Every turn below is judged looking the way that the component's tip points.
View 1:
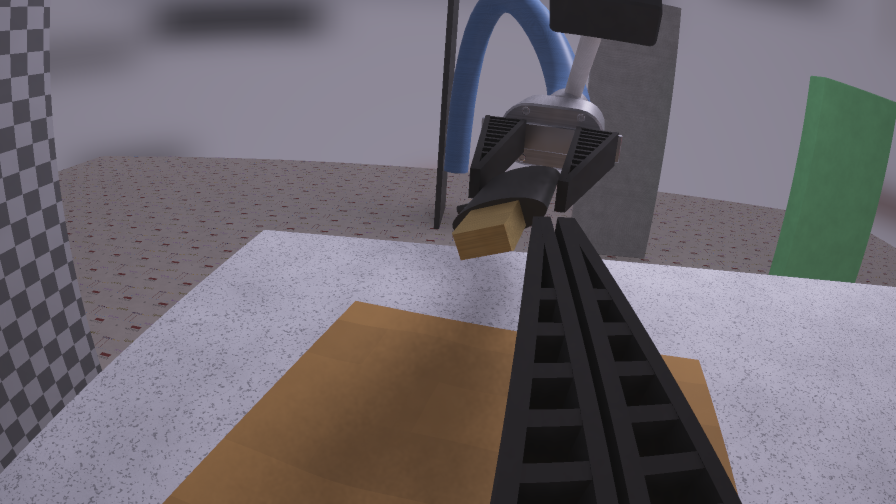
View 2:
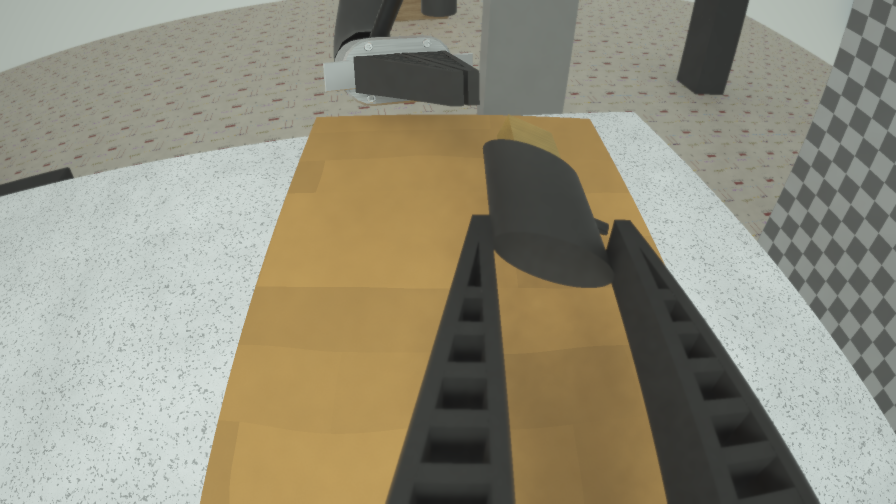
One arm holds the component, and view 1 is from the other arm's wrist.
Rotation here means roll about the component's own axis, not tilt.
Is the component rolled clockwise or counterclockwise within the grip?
Clockwise
